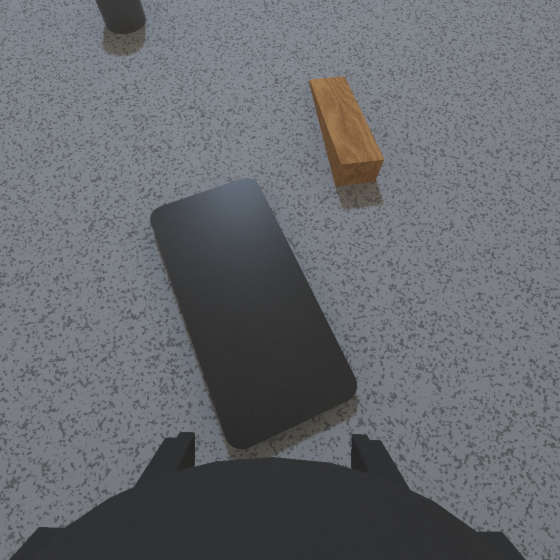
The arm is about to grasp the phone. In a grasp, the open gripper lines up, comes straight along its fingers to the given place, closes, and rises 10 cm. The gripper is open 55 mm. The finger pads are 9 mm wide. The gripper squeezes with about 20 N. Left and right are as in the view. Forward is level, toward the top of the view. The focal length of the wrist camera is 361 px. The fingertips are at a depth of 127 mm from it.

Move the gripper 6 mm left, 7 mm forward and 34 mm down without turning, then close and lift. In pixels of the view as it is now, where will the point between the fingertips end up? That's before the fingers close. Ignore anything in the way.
(260, 429)

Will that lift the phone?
No.

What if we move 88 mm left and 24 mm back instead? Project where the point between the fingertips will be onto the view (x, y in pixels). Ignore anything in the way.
(0, 533)

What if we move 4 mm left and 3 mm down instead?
(262, 449)

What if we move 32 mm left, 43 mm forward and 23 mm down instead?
(203, 342)

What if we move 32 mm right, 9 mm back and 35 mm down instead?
(347, 468)

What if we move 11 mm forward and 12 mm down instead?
(273, 417)

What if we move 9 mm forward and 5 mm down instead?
(273, 423)
